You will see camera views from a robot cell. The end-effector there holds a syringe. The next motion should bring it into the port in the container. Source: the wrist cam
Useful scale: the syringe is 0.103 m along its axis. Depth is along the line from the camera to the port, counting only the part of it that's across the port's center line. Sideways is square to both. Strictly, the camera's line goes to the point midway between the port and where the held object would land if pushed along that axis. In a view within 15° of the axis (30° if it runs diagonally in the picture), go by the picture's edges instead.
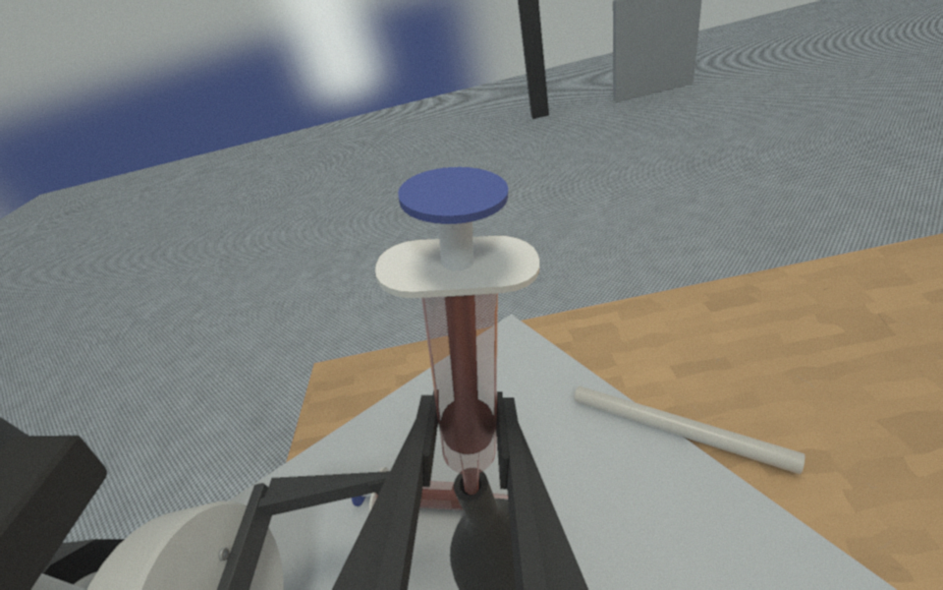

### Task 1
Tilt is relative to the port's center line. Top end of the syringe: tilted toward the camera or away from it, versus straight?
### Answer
Toward
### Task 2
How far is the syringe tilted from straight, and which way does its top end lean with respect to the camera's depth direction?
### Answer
4 degrees, top end toward the camera
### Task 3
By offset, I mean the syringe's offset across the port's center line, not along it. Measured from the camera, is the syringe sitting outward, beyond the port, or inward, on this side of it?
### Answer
Inward
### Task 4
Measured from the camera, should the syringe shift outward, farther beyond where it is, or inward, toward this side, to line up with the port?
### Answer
Outward
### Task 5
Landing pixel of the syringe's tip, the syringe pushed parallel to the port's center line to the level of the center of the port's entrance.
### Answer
(472, 488)
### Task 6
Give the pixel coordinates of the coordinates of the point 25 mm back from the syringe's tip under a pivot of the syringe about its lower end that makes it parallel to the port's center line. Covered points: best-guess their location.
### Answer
(453, 445)
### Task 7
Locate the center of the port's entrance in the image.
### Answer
(470, 483)
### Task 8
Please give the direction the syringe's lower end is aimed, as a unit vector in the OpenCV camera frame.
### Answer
[0.03, 0.77, 0.64]
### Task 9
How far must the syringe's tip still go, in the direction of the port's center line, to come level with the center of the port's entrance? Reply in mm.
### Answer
1 mm
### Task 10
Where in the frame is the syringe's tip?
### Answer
(471, 487)
